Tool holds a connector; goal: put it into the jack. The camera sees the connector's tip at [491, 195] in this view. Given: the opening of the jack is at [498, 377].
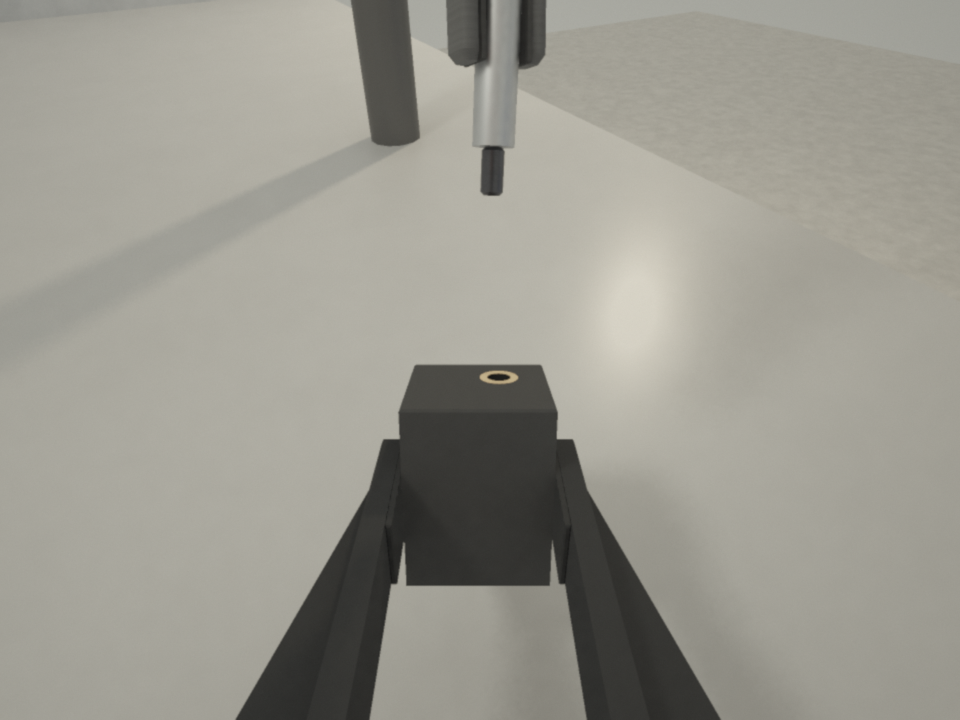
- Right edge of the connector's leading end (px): [499, 196]
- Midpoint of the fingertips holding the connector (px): [497, 65]
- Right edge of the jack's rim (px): [510, 377]
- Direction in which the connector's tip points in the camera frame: [-0.03, 0.96, 0.29]
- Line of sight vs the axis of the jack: 71°
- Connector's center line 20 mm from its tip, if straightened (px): [492, 105]
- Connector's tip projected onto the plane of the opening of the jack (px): [490, 371]
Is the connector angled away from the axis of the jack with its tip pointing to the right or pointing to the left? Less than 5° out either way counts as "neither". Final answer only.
neither
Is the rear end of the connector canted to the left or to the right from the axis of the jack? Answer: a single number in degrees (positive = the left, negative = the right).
-2
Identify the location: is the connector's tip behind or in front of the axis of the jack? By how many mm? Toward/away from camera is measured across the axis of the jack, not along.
4.3 mm behind
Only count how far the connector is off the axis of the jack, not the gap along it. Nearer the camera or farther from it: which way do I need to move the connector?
Nearer the camera.
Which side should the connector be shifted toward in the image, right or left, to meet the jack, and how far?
Right, 2.3 mm
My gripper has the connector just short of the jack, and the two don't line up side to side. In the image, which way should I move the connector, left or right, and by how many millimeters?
Right, 2.3 mm
